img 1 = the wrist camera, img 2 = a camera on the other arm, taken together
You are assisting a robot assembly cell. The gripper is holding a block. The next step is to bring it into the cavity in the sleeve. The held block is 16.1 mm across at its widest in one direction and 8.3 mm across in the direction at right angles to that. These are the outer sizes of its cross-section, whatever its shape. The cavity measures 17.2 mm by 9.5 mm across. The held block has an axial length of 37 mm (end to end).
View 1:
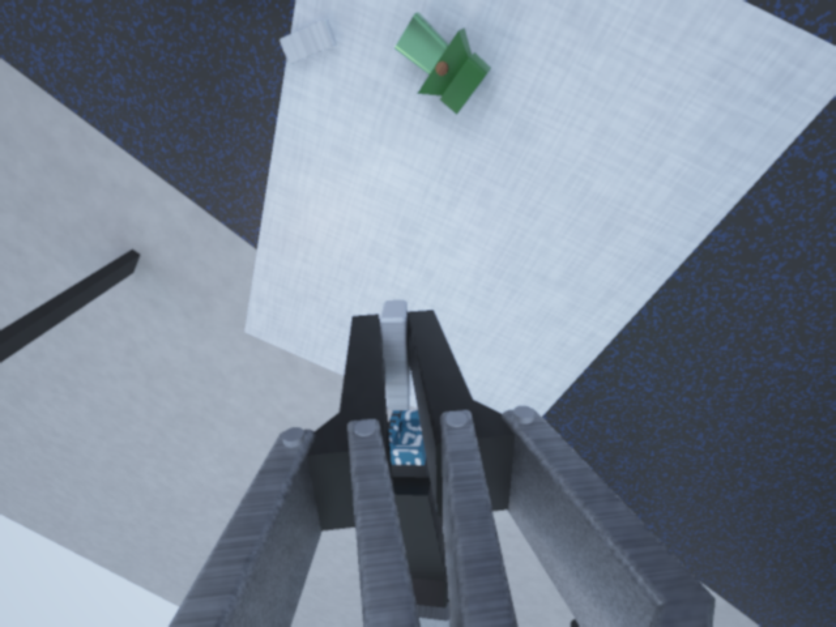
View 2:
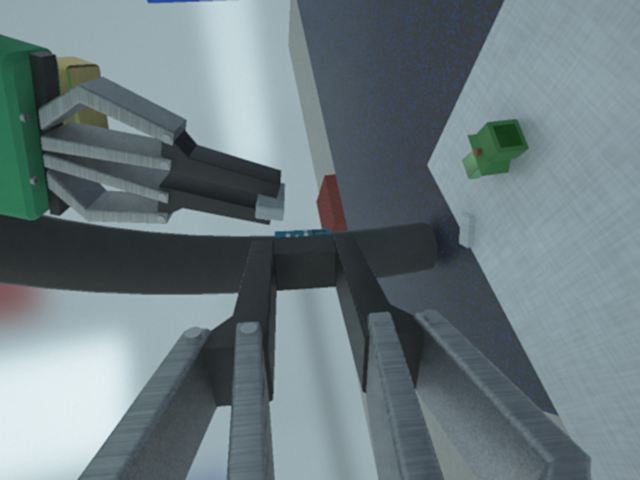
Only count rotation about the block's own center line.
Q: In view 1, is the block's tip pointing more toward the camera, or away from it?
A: away
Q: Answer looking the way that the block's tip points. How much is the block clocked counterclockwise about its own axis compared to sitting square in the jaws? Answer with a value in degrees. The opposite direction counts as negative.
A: -7.7
